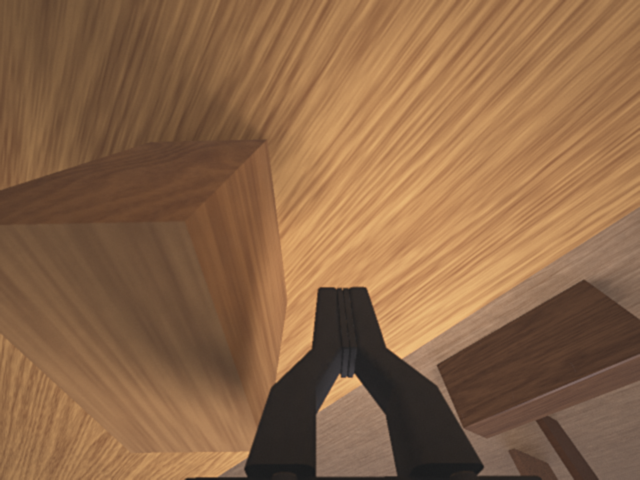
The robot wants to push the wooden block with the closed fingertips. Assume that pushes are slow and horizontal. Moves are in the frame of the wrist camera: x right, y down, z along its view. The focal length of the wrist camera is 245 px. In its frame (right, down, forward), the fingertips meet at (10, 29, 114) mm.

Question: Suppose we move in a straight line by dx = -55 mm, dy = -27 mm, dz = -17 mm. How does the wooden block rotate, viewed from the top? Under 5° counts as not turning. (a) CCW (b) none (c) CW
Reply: a

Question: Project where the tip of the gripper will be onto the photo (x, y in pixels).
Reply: (208, 245)
